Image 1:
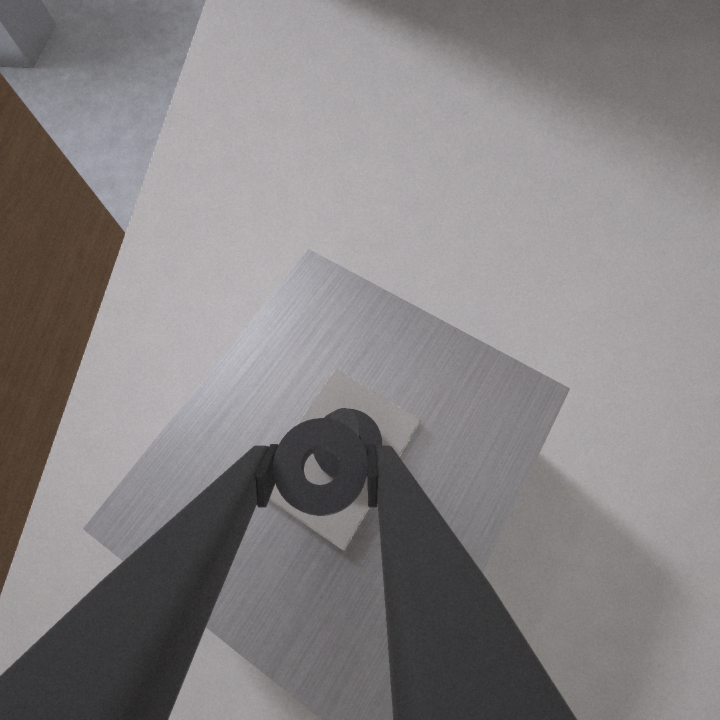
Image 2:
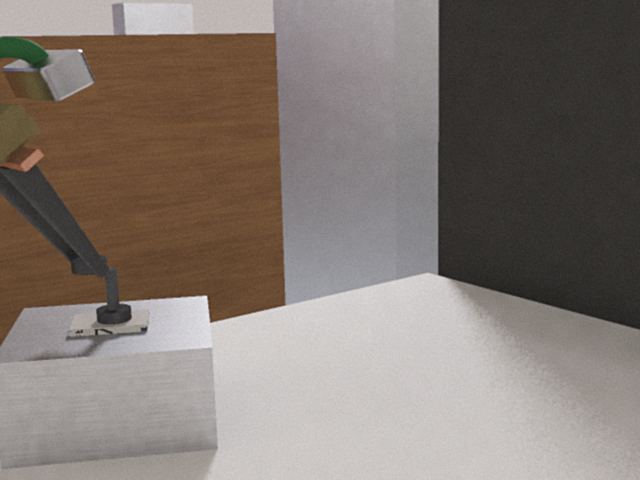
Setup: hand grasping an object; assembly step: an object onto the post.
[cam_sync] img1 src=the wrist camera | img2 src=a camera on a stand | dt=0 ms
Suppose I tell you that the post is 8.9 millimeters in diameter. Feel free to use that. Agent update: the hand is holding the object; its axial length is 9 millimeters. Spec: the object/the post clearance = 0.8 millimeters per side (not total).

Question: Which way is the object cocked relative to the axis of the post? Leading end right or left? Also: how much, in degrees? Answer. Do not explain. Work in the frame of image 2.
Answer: 0°

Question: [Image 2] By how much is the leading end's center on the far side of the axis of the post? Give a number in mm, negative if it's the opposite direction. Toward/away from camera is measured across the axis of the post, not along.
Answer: -0.9

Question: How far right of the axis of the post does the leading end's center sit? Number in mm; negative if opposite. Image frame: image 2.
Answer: -14.9
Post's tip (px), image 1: (343, 422)
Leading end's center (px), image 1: (322, 468)
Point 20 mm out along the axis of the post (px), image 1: (340, 403)
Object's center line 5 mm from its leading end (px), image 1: (321, 466)
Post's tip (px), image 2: (110, 269)
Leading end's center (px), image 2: (89, 270)
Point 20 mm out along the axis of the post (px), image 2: (108, 242)
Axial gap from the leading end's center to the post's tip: 0.6 mm
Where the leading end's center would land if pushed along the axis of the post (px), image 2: (89, 271)
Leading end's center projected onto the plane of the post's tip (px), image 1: (322, 469)

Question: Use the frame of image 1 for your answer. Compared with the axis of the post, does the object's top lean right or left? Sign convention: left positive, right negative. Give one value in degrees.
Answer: -2
